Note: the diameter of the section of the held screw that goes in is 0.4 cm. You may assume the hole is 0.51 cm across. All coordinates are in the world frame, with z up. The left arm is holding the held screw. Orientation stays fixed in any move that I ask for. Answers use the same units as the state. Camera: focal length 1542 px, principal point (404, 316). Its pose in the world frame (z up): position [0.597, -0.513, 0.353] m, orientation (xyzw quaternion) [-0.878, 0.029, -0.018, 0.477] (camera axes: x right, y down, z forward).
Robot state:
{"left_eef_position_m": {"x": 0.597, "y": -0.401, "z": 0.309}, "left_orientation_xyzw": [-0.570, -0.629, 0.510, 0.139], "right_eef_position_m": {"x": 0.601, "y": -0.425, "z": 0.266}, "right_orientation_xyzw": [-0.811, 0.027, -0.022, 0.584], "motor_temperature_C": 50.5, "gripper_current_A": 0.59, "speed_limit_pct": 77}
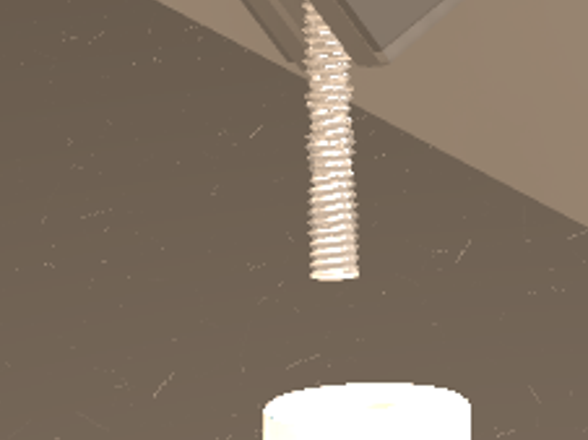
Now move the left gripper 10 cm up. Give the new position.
{"x": 0.597, "y": -0.401, "z": 0.409}
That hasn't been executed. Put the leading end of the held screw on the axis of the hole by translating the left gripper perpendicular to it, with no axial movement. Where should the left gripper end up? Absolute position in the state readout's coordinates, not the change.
{"x": 0.599, "y": -0.402, "z": 0.310}
